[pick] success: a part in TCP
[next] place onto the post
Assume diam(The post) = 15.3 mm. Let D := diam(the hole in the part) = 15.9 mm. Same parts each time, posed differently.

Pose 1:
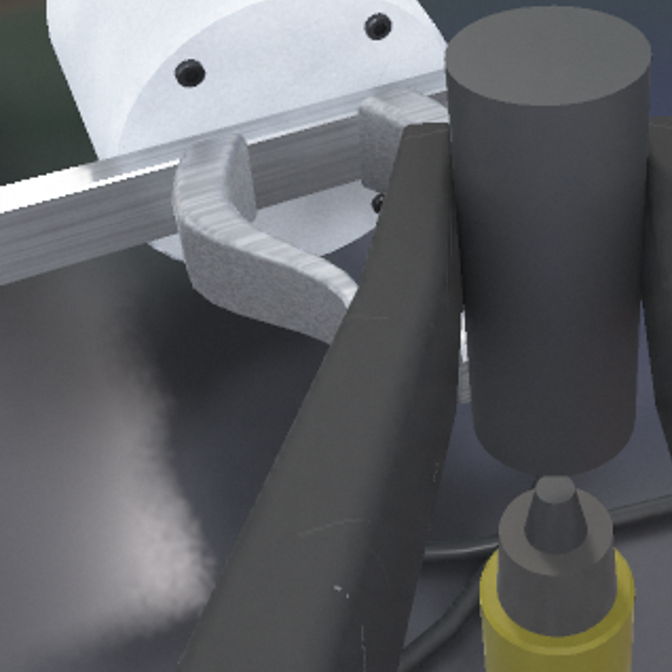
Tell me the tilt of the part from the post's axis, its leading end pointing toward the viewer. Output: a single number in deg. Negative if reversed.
0
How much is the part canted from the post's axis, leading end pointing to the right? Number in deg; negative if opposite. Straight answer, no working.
0
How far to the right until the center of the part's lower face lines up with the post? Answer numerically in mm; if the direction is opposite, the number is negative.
0
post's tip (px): (555, 488)

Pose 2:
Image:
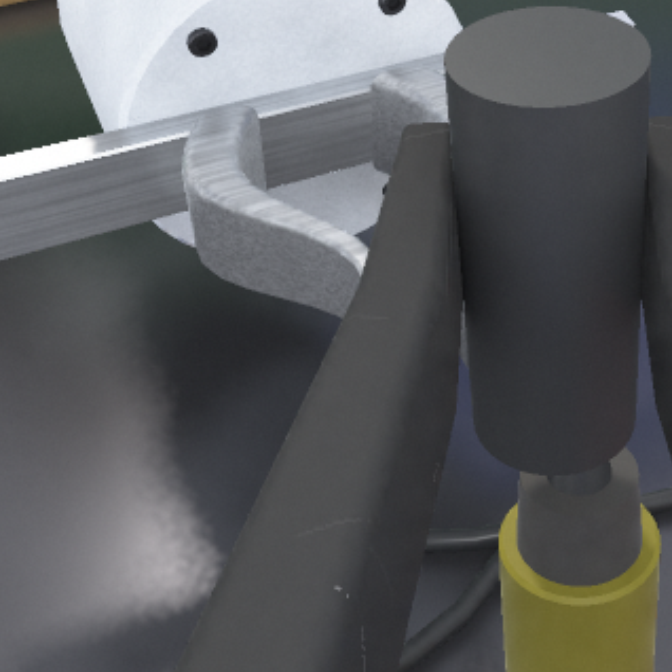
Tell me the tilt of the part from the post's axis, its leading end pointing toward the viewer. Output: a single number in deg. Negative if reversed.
-3
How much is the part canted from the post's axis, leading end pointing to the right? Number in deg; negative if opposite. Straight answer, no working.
0
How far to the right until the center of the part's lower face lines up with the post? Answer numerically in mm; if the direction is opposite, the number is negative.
3
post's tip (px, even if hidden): (579, 425)

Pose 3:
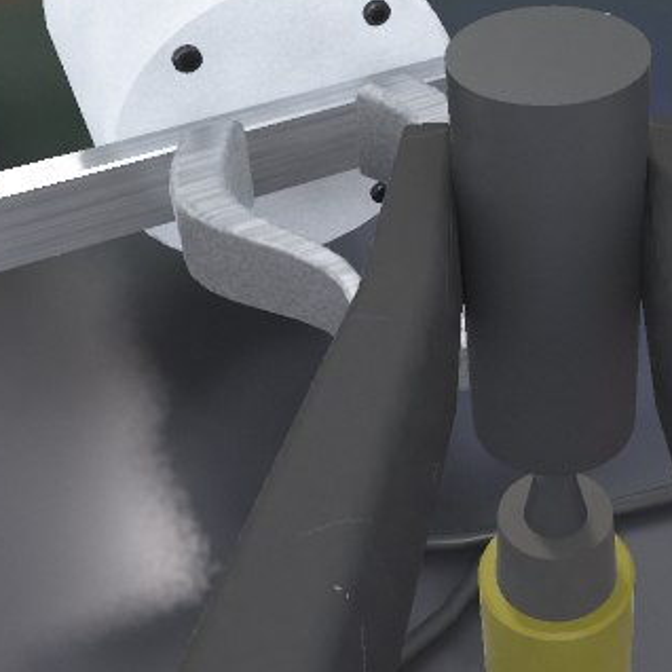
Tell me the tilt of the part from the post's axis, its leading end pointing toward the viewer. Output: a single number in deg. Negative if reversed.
0
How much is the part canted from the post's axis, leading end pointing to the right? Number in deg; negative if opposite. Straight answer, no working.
0
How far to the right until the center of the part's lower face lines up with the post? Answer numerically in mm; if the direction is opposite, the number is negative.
0
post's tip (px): (554, 471)

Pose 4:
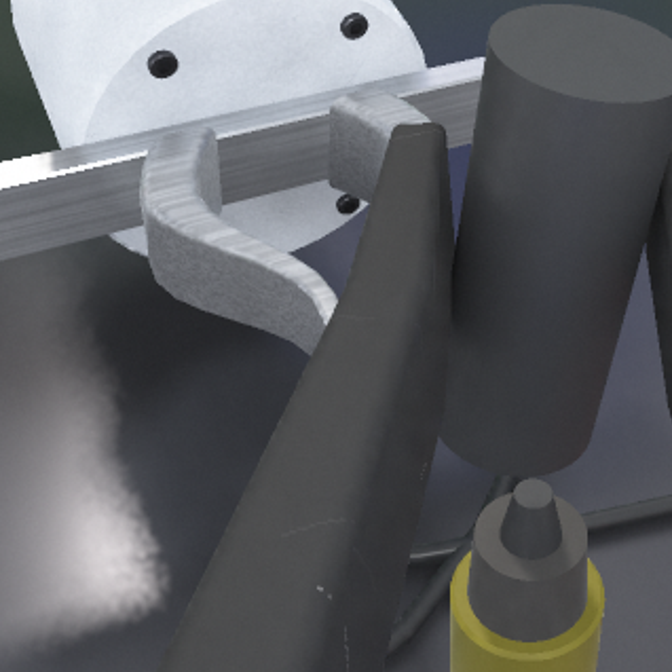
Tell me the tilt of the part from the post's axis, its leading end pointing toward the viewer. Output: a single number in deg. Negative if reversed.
1
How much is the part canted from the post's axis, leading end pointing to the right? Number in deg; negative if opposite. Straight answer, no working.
-7
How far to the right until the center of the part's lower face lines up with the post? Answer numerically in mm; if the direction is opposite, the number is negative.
3
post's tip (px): (533, 493)

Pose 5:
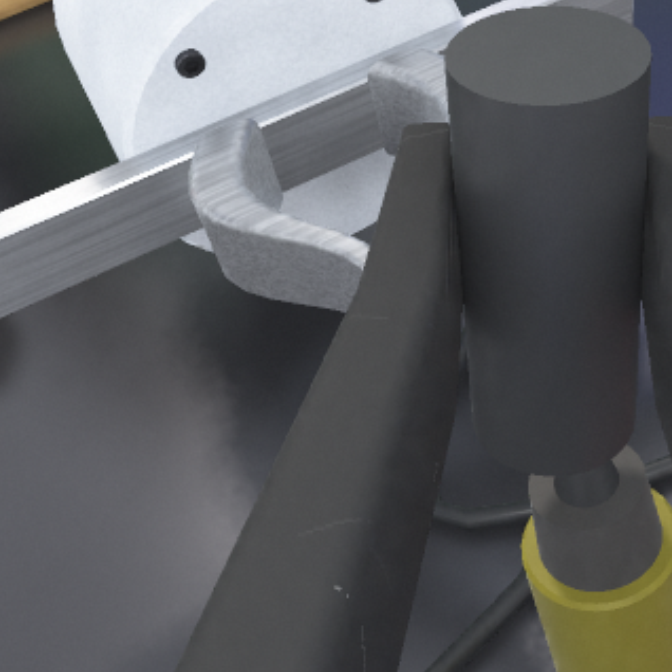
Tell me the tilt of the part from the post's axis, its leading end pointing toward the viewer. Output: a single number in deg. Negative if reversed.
1
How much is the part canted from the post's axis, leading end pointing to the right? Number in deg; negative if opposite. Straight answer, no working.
-9
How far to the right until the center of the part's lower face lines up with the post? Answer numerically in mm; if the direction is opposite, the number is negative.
2
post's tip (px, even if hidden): (576, 439)
